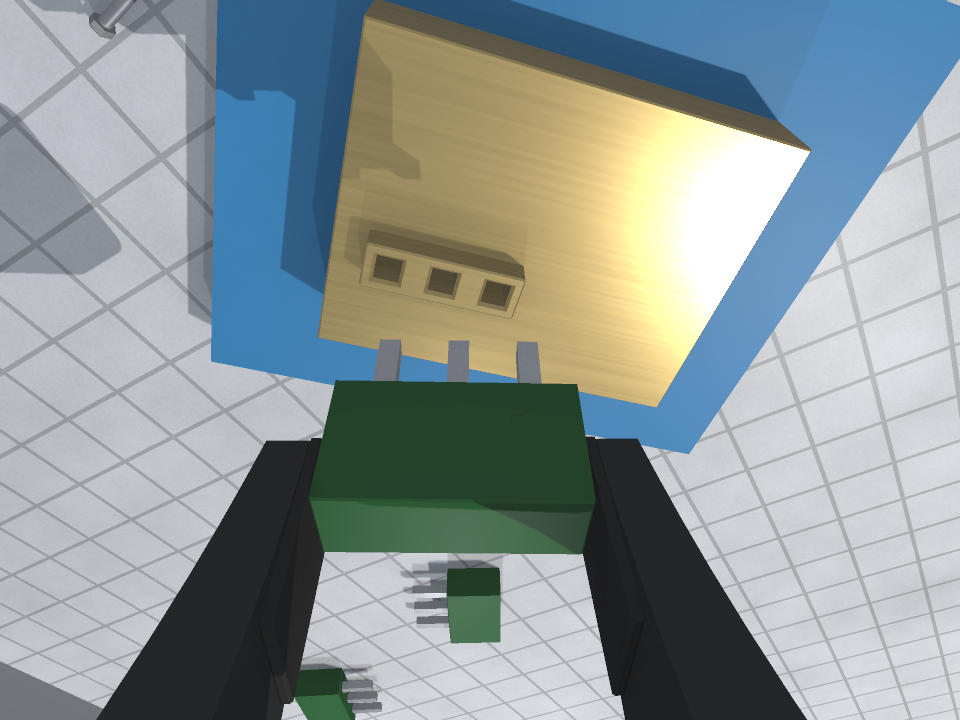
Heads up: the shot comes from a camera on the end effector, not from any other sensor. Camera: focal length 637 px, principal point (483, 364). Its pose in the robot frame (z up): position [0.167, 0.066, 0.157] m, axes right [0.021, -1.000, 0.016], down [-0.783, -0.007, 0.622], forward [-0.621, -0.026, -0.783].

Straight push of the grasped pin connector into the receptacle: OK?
Not yet. Swing the grasped pin connector's tail end 5° to the near side, pivoting on its leading end. Twist it 14° clockwise, as seen from its tail end. Move the grasped pin connector 3.8 mm left and 4.0 mm to the far side. Then slide it straight in.
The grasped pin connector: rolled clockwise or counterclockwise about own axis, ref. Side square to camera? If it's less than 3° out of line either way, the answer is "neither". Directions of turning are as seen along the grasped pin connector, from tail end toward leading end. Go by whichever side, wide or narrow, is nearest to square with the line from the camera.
neither
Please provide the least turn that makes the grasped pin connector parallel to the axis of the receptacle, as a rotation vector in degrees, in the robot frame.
[0, 5, 0]
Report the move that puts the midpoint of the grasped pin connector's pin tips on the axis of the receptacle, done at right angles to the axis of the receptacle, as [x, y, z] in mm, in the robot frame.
[-3.8, 4.0, 0.0]
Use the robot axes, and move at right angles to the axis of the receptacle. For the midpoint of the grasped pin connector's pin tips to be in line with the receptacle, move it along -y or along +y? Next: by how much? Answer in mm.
+y, 4.0 mm
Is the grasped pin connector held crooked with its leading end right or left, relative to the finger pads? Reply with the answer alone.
Right
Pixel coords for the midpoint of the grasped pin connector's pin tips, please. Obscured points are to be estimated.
(459, 348)
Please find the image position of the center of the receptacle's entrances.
(442, 283)
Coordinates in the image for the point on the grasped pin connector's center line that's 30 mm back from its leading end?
(454, 487)
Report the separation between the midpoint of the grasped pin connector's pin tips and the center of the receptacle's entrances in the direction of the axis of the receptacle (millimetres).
28.2 mm
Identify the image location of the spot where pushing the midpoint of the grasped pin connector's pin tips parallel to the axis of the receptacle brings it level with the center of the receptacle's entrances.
(460, 268)
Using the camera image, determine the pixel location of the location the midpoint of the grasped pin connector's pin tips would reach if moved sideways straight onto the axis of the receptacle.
(436, 364)
